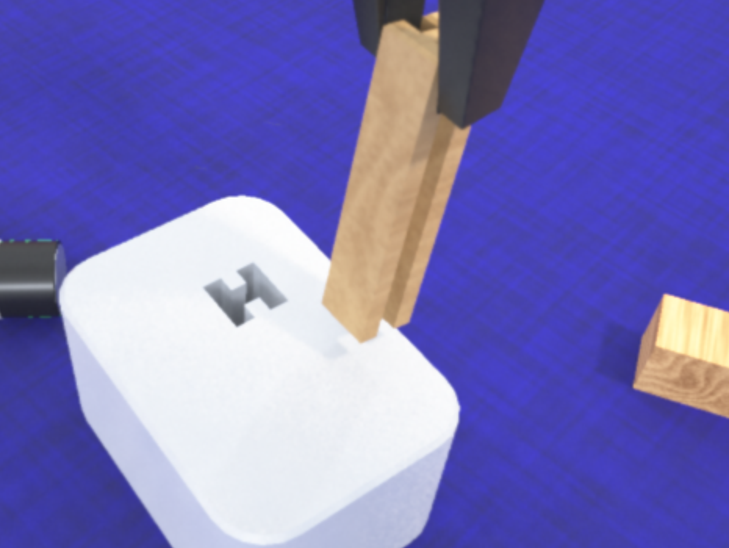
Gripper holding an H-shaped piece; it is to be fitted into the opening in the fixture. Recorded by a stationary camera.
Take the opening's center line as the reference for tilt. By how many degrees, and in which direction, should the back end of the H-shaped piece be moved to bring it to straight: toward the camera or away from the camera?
6°, toward the camera
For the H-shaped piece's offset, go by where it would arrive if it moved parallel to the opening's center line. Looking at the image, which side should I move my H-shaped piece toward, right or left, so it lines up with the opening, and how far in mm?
Left, 26 mm
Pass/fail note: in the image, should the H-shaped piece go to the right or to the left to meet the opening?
To the left
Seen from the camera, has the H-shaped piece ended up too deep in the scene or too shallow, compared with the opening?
Too shallow
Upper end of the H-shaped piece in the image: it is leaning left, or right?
right
